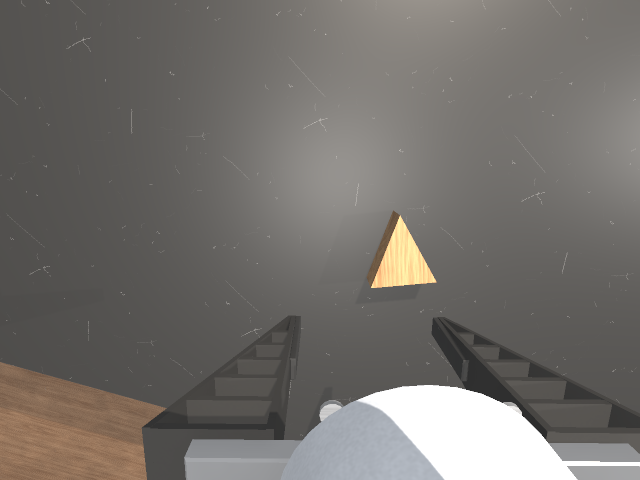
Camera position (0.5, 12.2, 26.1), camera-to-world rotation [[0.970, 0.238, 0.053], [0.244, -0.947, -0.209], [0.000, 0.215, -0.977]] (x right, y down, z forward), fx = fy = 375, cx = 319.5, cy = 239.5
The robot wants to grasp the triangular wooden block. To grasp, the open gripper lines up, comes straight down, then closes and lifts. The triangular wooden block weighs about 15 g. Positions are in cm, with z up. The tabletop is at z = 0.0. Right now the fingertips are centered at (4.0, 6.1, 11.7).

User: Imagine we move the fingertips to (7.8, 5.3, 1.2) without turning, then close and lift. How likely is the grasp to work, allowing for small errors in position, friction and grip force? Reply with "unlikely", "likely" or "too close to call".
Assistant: too close to call
